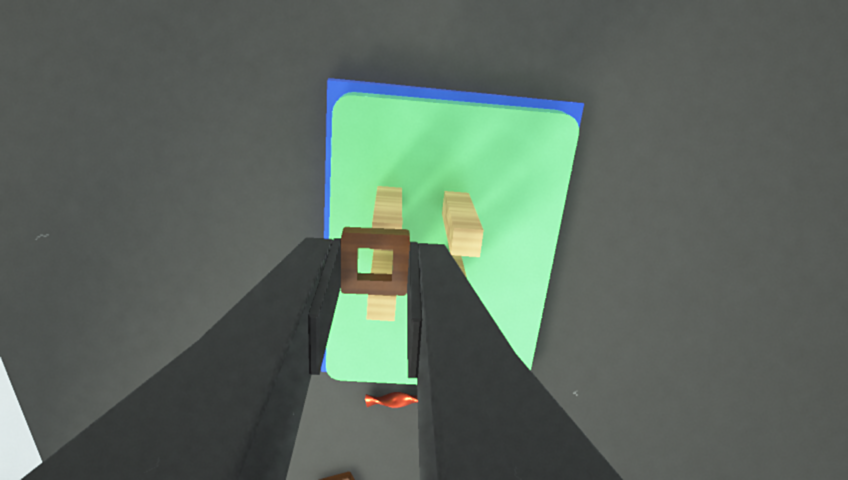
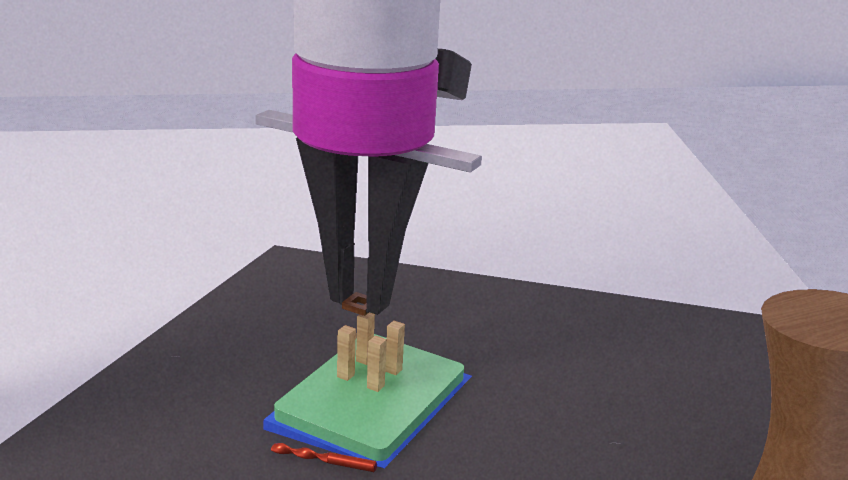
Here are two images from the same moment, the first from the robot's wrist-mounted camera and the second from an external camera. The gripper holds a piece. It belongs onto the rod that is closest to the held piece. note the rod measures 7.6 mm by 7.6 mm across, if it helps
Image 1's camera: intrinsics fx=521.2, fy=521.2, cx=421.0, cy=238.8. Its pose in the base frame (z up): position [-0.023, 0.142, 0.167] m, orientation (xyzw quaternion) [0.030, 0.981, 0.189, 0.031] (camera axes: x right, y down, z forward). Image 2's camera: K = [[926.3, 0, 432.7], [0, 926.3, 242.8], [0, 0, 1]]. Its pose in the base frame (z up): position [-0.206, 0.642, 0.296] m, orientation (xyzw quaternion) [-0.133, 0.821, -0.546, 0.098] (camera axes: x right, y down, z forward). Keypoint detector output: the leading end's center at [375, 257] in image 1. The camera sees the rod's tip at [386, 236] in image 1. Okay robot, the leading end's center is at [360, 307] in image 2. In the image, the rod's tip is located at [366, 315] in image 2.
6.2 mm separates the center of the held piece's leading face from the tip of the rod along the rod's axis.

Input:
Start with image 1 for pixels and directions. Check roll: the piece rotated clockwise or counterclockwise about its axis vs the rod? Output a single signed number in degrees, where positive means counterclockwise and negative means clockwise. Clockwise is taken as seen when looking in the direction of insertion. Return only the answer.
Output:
1
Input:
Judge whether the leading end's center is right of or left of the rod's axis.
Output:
Left
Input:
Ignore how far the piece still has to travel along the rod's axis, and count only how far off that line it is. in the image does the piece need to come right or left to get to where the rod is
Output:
right
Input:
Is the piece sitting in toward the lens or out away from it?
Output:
out
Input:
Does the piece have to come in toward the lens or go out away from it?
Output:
in
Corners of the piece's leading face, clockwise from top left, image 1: [342, 225], [409, 228], [406, 288], [342, 285]
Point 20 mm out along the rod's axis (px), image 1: [383, 271]
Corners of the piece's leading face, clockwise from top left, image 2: [341, 308], [355, 297], [378, 305], [364, 316]
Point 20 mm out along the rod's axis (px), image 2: [367, 285]
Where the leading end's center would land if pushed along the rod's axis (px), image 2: [359, 316]
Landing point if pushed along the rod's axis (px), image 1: [376, 247]
